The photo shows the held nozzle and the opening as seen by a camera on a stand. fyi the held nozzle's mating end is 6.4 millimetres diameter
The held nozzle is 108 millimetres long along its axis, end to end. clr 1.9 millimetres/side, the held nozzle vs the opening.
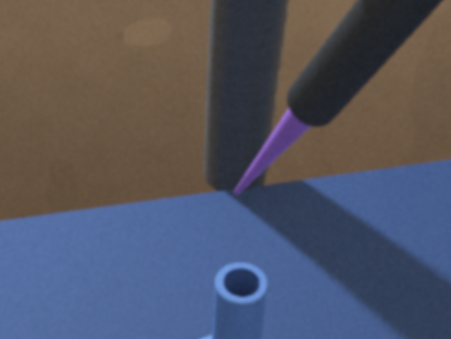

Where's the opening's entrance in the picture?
(241, 282)
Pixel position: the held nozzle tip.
(236, 192)
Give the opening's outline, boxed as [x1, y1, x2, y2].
[223, 268, 260, 297]
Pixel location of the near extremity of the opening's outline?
(240, 296)
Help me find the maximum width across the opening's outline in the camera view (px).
37
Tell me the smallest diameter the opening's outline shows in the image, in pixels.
29
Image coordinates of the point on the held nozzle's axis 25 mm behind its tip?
(271, 150)
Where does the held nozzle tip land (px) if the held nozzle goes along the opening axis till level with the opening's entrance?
(229, 284)
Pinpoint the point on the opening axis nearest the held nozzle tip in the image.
(249, 190)
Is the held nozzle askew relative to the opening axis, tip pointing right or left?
Left
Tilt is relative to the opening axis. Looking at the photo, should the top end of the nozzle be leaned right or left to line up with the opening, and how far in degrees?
Left, 17°
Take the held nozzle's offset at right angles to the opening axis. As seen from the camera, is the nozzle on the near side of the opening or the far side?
near
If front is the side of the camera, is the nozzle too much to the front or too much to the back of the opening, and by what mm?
Too much to the front, 1 mm.
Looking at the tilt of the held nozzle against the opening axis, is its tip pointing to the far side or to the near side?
Far side
